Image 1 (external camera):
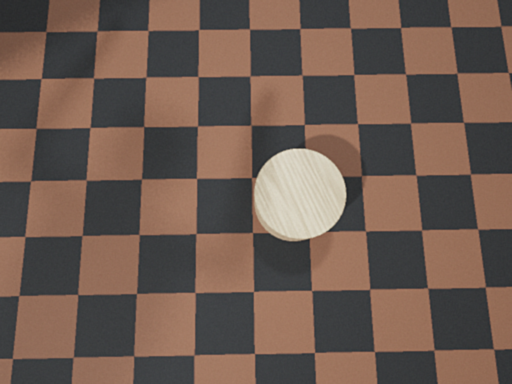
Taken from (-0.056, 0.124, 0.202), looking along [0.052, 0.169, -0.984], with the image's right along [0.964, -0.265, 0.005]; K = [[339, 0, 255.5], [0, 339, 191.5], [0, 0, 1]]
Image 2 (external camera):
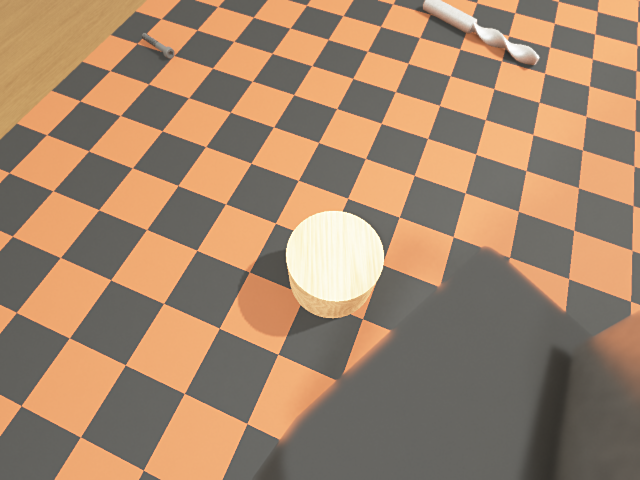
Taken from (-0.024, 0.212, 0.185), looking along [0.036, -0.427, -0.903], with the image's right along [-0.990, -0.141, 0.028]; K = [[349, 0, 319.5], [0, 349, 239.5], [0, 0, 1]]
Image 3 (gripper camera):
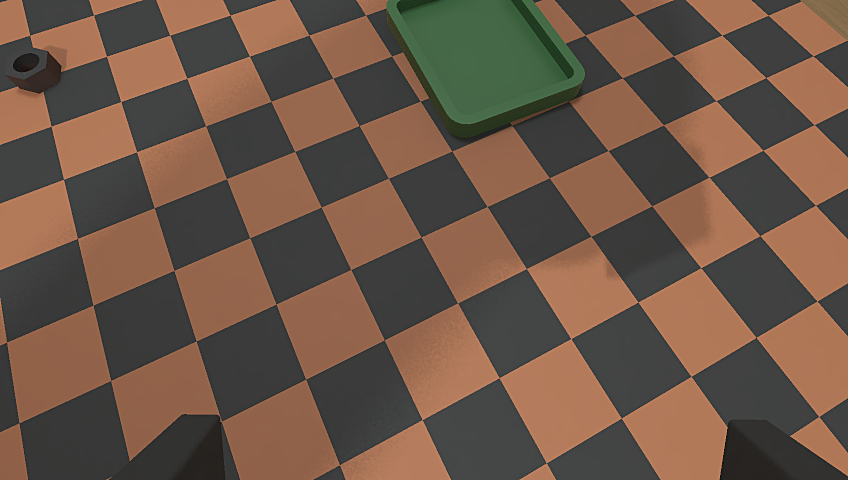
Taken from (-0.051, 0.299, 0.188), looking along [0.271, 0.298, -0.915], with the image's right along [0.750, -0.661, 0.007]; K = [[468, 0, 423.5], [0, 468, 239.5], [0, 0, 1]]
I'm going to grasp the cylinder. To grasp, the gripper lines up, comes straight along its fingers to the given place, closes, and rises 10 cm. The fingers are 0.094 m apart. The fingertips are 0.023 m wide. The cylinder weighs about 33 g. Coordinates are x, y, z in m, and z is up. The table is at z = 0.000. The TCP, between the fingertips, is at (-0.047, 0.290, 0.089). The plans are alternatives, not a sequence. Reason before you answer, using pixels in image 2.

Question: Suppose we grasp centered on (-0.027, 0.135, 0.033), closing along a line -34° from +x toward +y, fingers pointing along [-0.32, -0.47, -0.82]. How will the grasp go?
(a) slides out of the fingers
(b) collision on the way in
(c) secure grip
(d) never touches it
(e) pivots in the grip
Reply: Open fingertips: (272, 177) and (418, 297)
Their height above the table: 0.033 m
Way in: clear.
The fingers overlap it by 0.008 m from their tips.
Width at the pads: 0.046 m
Once gripped, the pads press on it head-on.
Weight: about 33 g
Center of mass: (333, 266)
The pads can hold that.
Answer: c

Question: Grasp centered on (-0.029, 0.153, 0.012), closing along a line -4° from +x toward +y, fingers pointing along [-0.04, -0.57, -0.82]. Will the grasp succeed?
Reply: Open fingertips: (249, 262) and (427, 302)
Their height above the table: 0.012 m
Way in: clear.
The fingers overlap it by 0.027 m from their tips.
Width at the pads: 0.046 m
Once gripped, the pads press on it head-on.
Weight: about 33 g
Center of mass: (333, 266)
The pads can hold that.
Answer: Yes.
